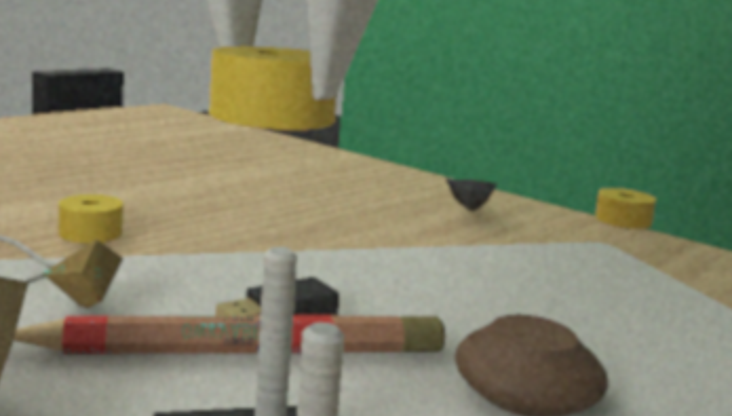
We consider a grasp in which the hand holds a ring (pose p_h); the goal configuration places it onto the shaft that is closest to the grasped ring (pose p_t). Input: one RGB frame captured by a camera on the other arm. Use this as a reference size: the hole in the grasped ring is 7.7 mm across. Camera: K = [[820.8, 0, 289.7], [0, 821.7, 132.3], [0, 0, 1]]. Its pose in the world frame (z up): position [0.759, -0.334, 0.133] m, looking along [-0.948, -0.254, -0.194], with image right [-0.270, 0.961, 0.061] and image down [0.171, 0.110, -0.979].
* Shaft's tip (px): [281, 250]
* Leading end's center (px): [272, 117]
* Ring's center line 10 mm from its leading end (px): [275, 69]
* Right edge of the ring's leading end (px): [334, 121]
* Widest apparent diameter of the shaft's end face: 23 px
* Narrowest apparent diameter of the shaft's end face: 8 px
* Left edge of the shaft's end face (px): [269, 250]
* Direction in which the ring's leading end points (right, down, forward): [-0.06, 0.98, 0.20]
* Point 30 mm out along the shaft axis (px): [289, 115]
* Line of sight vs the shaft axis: 71°
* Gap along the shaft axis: 30 mm
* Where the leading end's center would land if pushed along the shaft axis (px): [264, 253]

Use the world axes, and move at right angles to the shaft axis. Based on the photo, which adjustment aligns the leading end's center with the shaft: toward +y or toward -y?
+y

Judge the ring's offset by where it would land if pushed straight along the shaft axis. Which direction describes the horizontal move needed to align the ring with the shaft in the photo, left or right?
Right

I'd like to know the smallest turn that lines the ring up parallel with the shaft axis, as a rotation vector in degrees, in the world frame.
[0, 0, 0]

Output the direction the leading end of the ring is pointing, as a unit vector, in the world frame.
[0.00, 0.00, -1.00]

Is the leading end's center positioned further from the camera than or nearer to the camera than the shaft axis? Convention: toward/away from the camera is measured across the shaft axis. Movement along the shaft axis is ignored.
Nearer

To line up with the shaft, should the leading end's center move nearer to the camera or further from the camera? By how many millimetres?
Further, 3 mm

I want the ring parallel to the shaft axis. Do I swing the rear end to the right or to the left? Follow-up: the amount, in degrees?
0°
